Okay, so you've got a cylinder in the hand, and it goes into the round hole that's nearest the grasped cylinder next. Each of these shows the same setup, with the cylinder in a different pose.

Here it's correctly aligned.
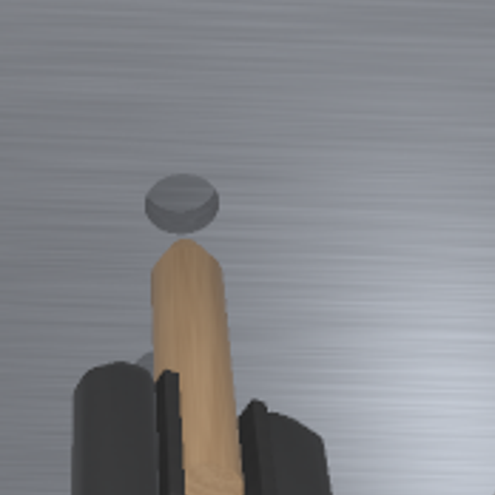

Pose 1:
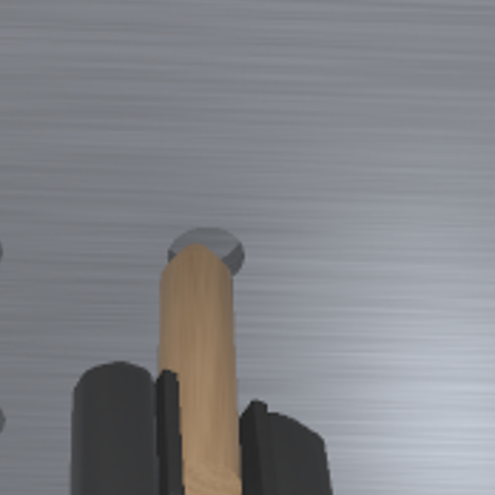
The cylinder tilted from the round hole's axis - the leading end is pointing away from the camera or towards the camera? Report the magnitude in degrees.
Away, 1 deg
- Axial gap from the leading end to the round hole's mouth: 0.7 mm

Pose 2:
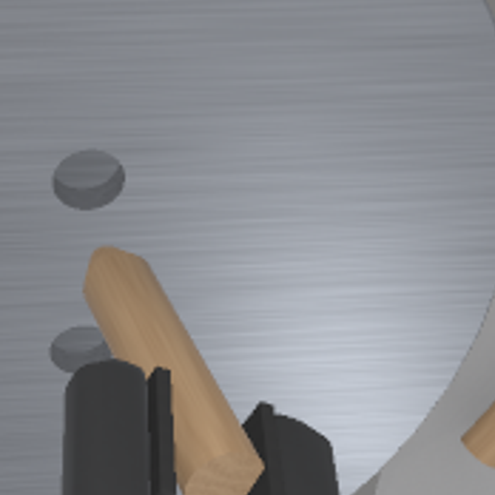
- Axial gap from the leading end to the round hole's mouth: 13.4 mm

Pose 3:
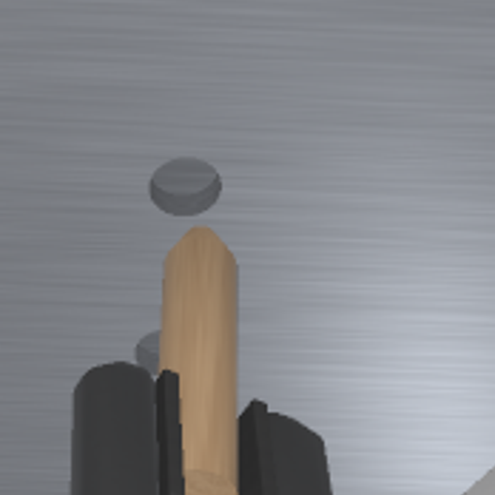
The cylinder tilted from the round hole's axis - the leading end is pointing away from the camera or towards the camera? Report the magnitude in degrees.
Towards, 4 deg
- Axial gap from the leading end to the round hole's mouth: 12.9 mm

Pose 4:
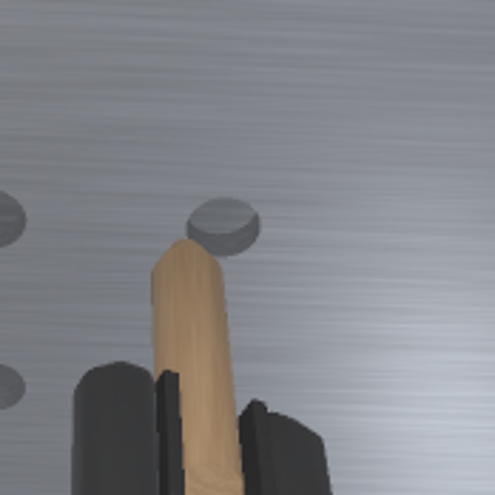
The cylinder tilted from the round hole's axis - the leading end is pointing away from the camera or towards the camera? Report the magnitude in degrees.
0 deg
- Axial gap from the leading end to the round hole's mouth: 6.4 mm

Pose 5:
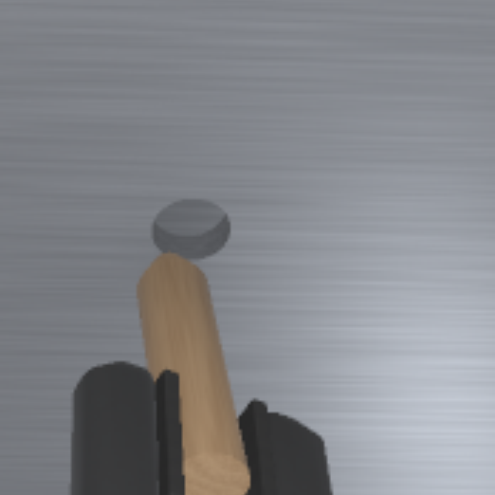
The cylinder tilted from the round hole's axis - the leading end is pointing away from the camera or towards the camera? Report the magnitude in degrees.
Away, 4 deg
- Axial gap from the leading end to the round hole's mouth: 0.3 mm

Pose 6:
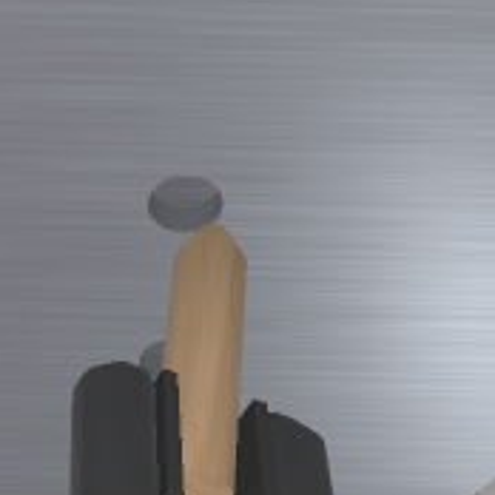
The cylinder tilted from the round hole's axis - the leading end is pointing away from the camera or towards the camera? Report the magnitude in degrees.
0 deg
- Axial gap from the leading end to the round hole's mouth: 7.0 mm

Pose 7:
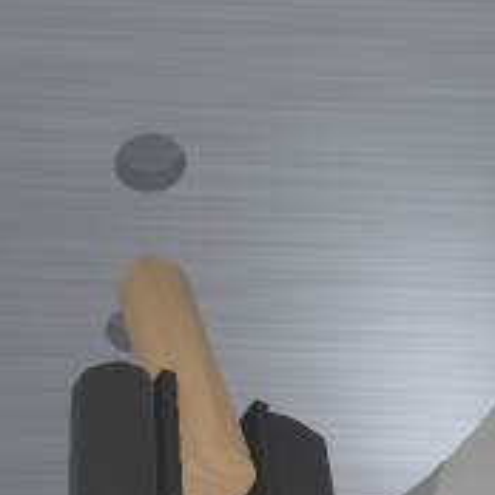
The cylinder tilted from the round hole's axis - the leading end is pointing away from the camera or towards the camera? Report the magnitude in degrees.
Away, 4 deg
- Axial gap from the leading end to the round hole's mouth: 17.0 mm
